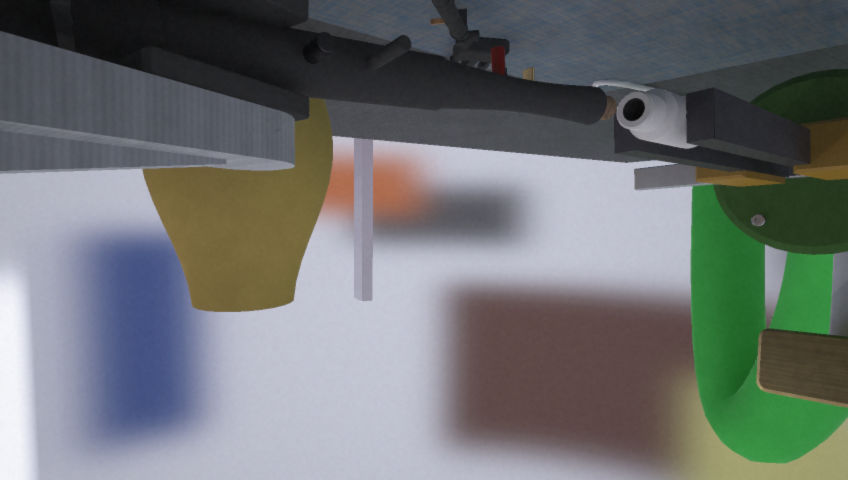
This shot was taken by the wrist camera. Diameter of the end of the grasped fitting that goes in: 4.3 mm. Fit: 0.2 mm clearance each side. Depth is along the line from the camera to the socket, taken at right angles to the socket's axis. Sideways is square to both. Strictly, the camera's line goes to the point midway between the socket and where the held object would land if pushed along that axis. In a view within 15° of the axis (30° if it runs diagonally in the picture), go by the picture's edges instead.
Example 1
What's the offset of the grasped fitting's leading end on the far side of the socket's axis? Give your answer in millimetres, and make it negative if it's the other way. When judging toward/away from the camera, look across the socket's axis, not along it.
-1.3
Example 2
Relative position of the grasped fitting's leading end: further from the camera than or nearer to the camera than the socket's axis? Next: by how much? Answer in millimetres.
Nearer, 1.3 mm
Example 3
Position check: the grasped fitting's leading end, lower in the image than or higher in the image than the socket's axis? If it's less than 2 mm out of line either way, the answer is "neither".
neither
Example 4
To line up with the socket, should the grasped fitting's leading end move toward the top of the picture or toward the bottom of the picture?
Up
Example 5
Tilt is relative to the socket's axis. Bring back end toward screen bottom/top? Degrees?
Toward screen top, 4°
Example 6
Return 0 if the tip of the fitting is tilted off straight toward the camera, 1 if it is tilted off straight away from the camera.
0
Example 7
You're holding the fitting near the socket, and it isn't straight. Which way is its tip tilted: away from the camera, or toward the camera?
toward
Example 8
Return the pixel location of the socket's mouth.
(633, 109)
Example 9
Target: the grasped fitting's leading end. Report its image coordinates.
(606, 108)
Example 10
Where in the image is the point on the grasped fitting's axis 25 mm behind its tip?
(511, 94)
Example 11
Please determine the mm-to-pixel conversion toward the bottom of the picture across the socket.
5.3
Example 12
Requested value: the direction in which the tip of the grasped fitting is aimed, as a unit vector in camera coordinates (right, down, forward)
[0.82, -0.08, 0.57]
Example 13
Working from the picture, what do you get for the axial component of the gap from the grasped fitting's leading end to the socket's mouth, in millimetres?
11.6 mm
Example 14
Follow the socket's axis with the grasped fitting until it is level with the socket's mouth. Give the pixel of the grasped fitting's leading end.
(637, 116)
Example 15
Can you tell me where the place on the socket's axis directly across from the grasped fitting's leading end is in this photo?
(602, 100)
